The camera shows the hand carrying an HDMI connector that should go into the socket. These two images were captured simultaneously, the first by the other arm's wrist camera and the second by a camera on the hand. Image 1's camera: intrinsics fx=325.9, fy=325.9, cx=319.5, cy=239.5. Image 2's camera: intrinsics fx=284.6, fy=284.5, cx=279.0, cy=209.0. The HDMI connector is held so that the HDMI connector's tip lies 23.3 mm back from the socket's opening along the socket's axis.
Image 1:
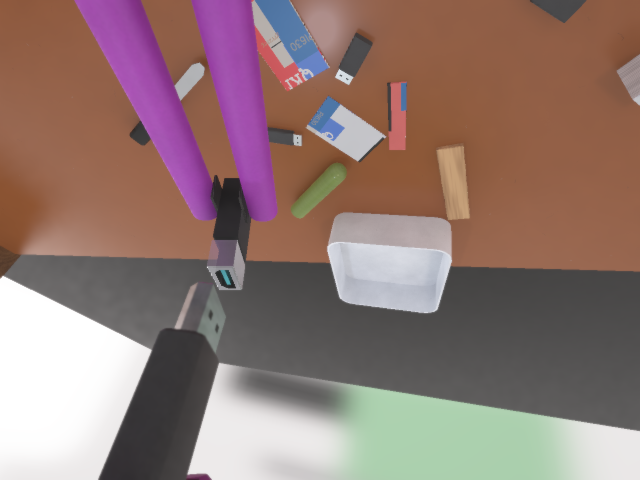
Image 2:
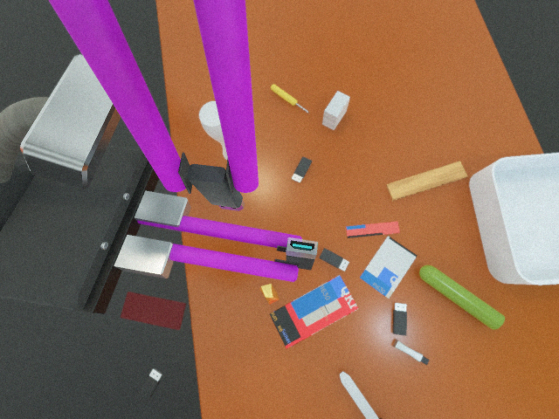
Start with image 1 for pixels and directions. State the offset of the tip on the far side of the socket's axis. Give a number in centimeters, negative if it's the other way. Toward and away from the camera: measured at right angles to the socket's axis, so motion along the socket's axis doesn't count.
-4.09
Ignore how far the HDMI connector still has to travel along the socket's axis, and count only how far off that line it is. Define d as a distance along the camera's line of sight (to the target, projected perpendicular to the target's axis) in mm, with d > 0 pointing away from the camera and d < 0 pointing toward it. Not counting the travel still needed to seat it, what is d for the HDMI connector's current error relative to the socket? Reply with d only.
-40.9
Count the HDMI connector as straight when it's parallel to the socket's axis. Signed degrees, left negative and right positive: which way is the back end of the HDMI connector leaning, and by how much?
-8°
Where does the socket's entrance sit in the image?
[225, 279]
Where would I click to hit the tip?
[208, 299]
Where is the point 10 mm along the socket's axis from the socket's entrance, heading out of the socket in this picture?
[220, 308]
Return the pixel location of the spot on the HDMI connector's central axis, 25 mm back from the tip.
[155, 455]
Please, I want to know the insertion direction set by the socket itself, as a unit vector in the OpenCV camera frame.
[-0.01, -0.84, 0.54]
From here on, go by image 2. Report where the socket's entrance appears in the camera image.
[302, 245]
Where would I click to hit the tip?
[231, 206]
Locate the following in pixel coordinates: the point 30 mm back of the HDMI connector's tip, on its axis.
[212, 182]
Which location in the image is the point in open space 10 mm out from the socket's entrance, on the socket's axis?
[303, 240]
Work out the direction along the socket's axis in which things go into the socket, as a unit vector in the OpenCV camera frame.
[0.01, 0.43, 0.90]
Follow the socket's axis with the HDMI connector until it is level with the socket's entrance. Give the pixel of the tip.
[237, 223]
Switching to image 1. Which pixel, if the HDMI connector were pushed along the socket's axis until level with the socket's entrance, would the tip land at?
[226, 203]
